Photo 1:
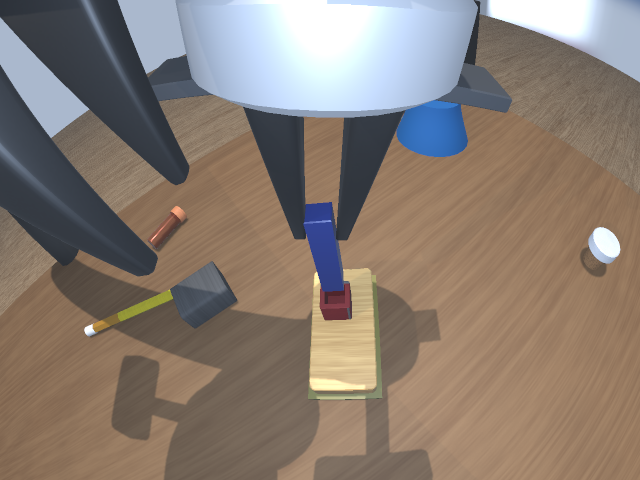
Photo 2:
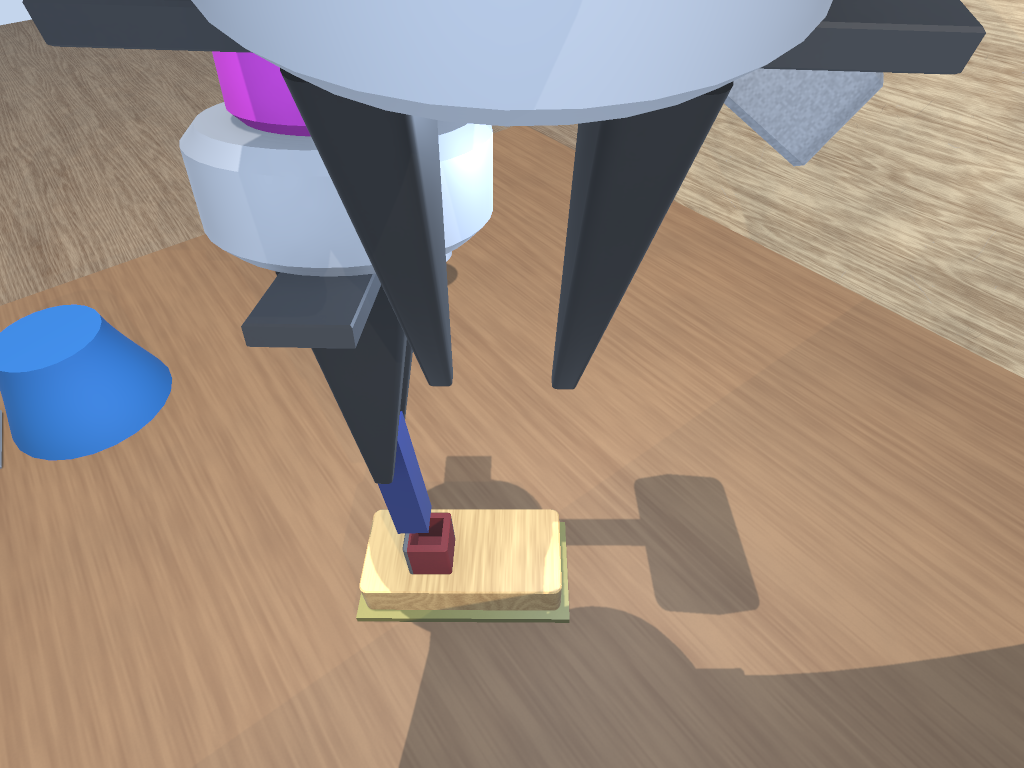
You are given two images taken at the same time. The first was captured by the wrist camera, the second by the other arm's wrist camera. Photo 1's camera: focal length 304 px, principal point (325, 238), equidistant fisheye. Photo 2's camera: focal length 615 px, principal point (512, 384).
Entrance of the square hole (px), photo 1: (334, 294)

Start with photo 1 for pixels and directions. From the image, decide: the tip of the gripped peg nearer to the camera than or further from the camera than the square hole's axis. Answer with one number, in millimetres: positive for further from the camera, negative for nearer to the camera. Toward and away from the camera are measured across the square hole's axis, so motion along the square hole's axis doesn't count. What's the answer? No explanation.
4.0

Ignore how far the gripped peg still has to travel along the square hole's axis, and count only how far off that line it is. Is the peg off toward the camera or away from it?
away
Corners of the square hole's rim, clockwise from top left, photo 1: (324, 285), (345, 284), (345, 303), (324, 304)
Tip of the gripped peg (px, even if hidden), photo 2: (415, 520)
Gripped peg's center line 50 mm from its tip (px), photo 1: (322, 231)
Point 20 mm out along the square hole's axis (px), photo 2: (420, 506)
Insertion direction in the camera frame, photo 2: [0.03, 0.70, 0.71]
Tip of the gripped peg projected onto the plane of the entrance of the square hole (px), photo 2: (417, 531)
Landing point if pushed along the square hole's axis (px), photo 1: (334, 288)

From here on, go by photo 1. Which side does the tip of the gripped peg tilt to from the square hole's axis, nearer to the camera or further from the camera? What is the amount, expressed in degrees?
Nearer, 3°
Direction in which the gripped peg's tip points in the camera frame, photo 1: [0.14, 0.64, 0.76]
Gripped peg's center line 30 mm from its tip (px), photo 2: (400, 479)
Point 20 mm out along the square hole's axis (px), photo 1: (331, 279)
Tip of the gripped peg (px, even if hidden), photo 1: (333, 282)
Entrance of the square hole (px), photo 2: (427, 531)
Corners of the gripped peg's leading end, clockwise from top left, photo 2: (403, 509), (430, 508), (427, 532), (399, 533)
